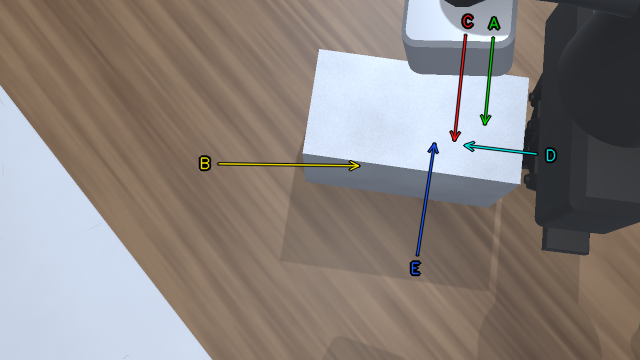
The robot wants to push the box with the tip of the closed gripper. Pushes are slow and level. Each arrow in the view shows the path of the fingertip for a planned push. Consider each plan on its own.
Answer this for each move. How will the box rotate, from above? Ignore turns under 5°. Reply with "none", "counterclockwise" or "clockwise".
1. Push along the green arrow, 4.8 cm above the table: clockwise
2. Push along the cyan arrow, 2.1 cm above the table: none
